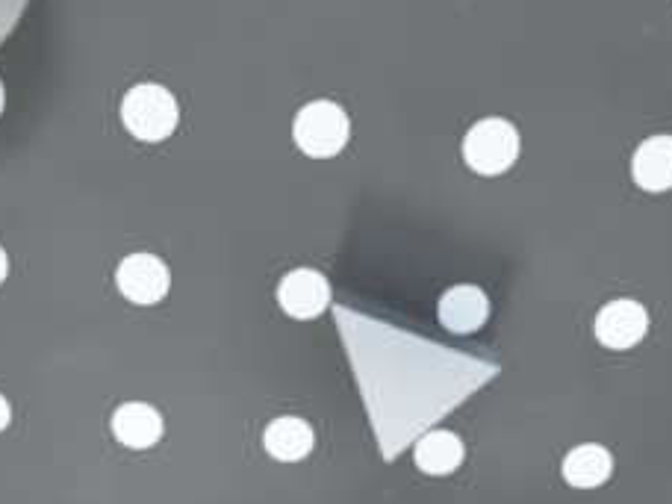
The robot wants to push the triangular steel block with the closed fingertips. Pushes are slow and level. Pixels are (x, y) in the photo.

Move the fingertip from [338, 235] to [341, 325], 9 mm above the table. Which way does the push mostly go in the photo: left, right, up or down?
down

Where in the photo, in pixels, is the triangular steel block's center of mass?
[403, 368]

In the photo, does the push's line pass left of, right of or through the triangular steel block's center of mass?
Left of it

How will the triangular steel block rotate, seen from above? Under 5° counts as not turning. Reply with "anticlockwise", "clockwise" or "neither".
anticlockwise
